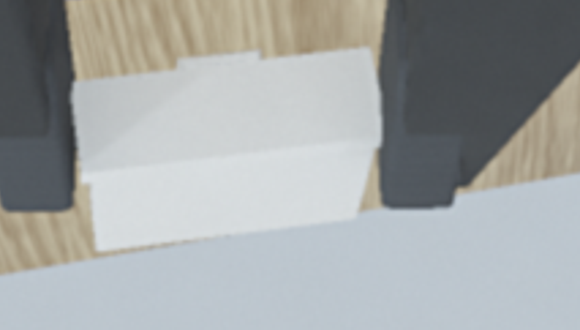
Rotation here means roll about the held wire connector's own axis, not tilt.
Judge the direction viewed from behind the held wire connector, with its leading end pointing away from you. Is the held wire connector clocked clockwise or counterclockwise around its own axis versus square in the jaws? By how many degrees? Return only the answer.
8 deg counterclockwise
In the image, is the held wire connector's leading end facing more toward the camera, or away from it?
Away
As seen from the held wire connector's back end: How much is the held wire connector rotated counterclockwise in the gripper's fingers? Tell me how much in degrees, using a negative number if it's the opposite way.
8
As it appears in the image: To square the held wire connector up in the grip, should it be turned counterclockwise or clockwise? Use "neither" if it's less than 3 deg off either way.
Clockwise
